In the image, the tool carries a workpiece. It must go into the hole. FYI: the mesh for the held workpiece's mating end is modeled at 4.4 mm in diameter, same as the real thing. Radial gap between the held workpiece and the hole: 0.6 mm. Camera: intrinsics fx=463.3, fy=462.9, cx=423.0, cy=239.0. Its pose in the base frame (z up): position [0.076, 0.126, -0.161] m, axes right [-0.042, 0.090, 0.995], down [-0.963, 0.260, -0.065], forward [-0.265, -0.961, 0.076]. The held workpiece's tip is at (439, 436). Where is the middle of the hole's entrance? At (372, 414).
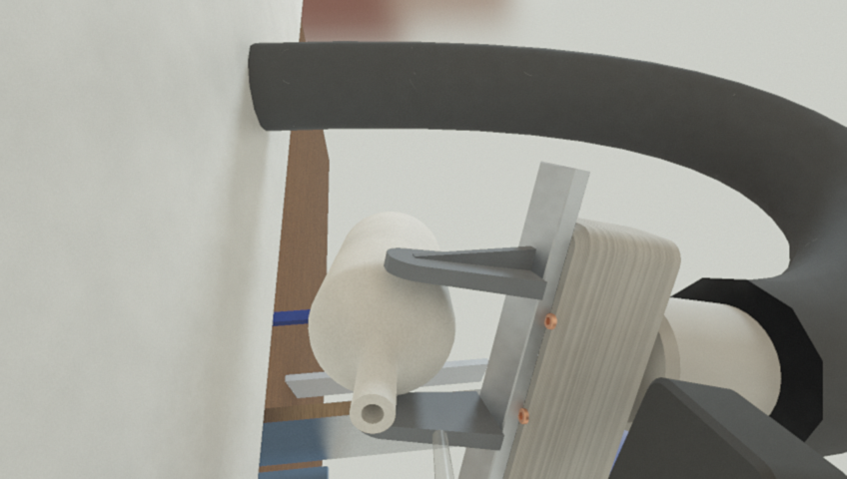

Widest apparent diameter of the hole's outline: 23 px
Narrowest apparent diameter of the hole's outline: 20 px
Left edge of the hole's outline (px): (360, 414)
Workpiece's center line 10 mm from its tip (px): (442, 464)
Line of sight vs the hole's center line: 36°
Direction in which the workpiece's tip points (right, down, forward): [-0.04, -0.20, 0.98]
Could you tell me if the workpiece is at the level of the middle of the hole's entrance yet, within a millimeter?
No
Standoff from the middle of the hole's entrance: 4 mm
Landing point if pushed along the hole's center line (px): (438, 425)
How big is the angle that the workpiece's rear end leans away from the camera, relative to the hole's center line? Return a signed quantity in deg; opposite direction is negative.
-4
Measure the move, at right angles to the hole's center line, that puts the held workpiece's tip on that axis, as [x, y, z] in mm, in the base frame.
[4.4, -0.9, -15.8]
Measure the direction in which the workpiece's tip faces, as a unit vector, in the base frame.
[-0.07, -1.00, 0.05]
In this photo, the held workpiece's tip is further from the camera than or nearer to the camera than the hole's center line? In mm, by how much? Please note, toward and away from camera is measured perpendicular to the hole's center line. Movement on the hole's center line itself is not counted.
Further, 3 mm
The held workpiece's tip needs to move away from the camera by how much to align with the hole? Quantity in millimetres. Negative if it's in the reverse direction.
-3
